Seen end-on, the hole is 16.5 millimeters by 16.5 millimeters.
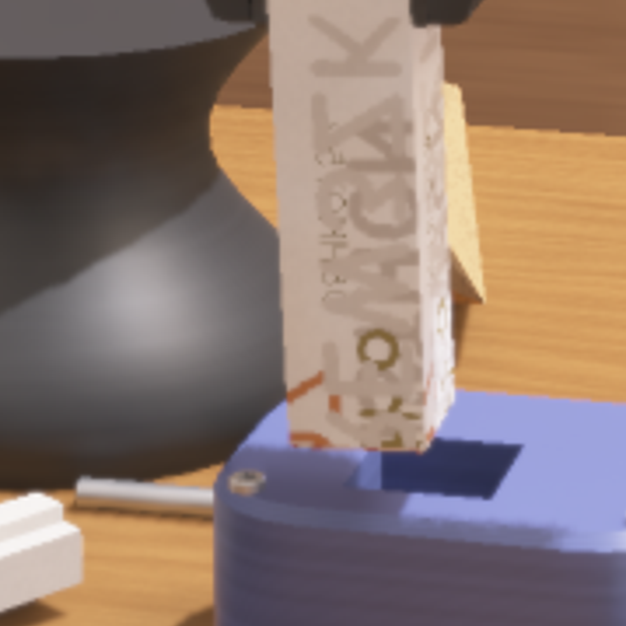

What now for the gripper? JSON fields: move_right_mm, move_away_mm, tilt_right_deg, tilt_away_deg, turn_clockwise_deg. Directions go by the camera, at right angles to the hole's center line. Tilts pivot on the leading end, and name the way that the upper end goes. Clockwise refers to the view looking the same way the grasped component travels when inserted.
{"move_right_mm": 6.7, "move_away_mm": 10.0, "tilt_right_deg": 2, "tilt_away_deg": 0, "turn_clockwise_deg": 2}

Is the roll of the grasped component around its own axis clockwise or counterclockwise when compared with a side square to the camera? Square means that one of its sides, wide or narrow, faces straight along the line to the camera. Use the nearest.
Clockwise
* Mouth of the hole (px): (435, 465)
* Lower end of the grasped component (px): (373, 426)
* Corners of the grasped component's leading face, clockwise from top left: (325, 402), (448, 406), (422, 452), (295, 447)
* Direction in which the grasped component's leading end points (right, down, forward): [0.02, 0.98, 0.22]
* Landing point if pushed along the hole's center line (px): (372, 500)
